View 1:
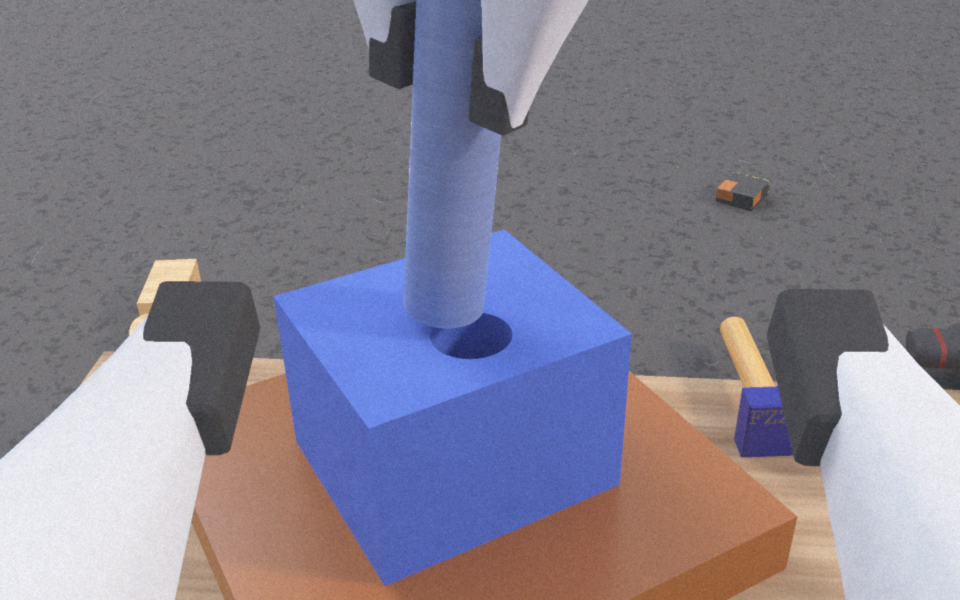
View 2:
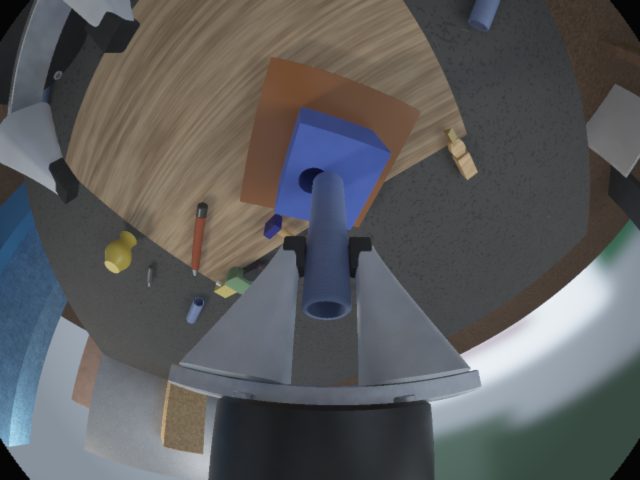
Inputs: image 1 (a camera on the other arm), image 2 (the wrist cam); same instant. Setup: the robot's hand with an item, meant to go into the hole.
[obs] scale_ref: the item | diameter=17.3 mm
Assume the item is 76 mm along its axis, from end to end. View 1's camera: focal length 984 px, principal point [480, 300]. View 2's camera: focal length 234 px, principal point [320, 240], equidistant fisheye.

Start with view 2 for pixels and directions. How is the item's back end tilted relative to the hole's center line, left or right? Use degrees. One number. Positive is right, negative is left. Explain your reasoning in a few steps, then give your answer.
Tip at [328, 184]
50 mm back along its center line: [327, 252]
If it were straight, that would be at [339, 248]
The difference has a component of 11.9 px left
At about 2.46 px/mm, that's 11.9 / 2.46 = 4.8 mm
Its back end leans asin(4.8 / 50) = 6° that way, so its tip points right
=> -6

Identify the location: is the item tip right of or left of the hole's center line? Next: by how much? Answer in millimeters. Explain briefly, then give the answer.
Tip at [328, 184], hole at [313, 181]
Gap along the axis ≈ 4.1 mm
Pushed straight in, it lands at [327, 181]
Its miss has a component of 14.0 px right
Scale that way ≈ 1.73 px/mm
Offset = 14.0 / 1.73 = 8.1 mm
=> right, 8.1 mm

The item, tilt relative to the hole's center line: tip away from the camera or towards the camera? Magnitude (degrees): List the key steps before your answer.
If it were straight, the item would be seen about 31° from end-on
It's seen about 33° from end-on
Its back end leans 33 - 31 = 2° away from the camera, so its tip points towards the camera
=> towards, 2 degrees

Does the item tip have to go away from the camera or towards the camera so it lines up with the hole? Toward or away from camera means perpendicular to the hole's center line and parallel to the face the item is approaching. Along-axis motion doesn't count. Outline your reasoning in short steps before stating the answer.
View 2: tip at [328, 184], hole at [313, 181]
View 1: tip at [443, 304], hole at [471, 334]
Let g be the gap along the axis, d the offset away from view 2's camera, and s the offset to the right in view 2
s ≈ 8.1 mm
In view 2 it looks 2.6 mm out along the axis: 0.5 g + 0.87 d - 0.05 s = 2.6
In view 1 it looks 6.7 mm out along the axis: 0.82 g + 0.46 d + 0.34 s = 6.7
Solving: g = 4.2 mm, d = 1.0 mm
=> towards
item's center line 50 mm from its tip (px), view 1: [459, 84]
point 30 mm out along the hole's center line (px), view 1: [467, 209]
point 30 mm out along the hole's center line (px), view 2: [315, 212]
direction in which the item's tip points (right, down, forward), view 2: [0.03, -0.73, 0.69]
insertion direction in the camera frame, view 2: [-0.06, -0.70, 0.72]
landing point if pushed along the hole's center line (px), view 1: [444, 320]

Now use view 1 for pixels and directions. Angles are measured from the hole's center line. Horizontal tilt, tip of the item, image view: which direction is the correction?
Right
